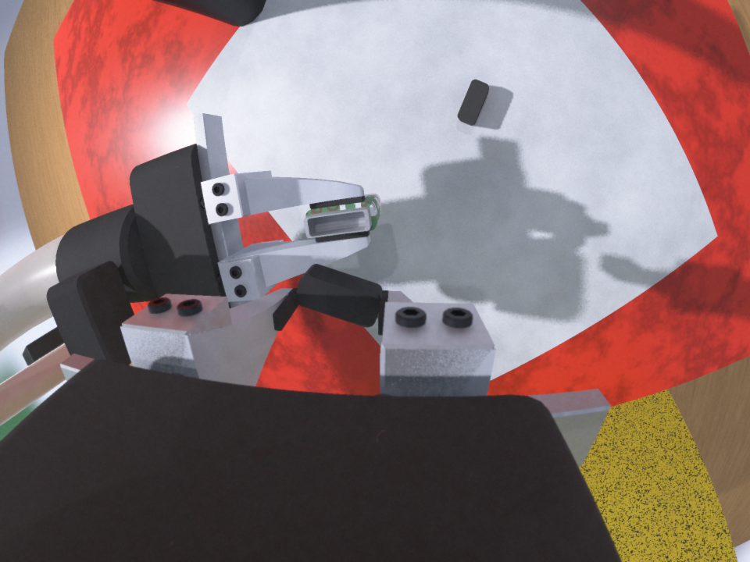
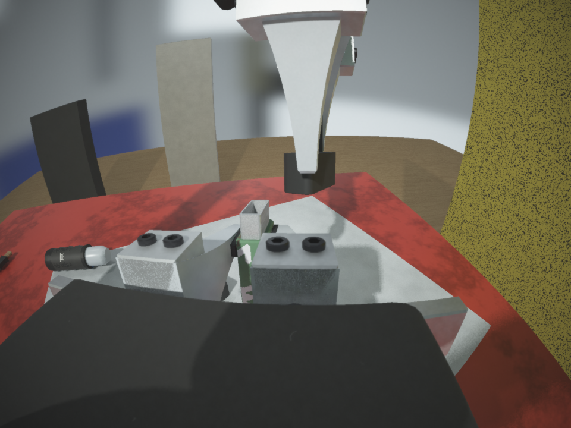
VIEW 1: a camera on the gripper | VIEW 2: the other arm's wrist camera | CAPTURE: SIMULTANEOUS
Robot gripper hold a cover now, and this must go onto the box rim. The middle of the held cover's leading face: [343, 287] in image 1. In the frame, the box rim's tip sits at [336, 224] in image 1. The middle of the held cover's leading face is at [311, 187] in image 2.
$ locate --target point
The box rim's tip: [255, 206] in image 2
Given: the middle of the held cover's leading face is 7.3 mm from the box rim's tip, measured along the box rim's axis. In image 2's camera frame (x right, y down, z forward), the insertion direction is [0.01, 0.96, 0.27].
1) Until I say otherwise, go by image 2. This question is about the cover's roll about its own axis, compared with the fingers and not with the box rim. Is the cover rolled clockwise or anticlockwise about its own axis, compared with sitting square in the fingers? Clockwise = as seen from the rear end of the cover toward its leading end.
clockwise
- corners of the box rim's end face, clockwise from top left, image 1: [303, 218], [367, 209], [370, 230], [306, 238]
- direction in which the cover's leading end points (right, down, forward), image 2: [0.01, 0.96, 0.27]
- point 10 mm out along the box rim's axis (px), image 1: [331, 229]
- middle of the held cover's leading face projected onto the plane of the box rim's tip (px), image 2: [311, 206]
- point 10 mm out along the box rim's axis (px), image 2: [254, 181]
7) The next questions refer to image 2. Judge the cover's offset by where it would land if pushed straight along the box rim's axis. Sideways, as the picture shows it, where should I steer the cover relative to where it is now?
Further left
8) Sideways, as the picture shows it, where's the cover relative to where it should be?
Too far right
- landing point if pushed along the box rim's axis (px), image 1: [346, 280]
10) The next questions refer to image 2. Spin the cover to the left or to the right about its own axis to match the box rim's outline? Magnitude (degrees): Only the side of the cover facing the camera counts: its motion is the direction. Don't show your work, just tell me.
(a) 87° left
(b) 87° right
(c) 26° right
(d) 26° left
c
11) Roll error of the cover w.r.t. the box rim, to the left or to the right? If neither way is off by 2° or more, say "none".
left
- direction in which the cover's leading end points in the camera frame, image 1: [0.05, -0.33, 0.94]
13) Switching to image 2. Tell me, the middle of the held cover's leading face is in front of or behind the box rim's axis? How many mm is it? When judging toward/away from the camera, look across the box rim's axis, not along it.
in front, 1.3 mm
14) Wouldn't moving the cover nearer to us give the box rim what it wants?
No
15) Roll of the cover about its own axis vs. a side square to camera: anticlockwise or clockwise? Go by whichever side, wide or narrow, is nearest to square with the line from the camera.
clockwise
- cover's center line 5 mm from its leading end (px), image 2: [312, 174]
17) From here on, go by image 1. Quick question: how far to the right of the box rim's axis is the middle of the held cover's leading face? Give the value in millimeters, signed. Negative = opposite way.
3.1
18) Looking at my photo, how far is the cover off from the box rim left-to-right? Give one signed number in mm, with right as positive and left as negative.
+3.1 mm
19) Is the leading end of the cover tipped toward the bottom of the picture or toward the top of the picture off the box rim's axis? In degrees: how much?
0°
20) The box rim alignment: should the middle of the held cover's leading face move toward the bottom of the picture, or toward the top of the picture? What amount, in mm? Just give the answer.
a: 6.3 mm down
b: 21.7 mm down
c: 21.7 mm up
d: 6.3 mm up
c
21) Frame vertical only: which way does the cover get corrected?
Toward the top
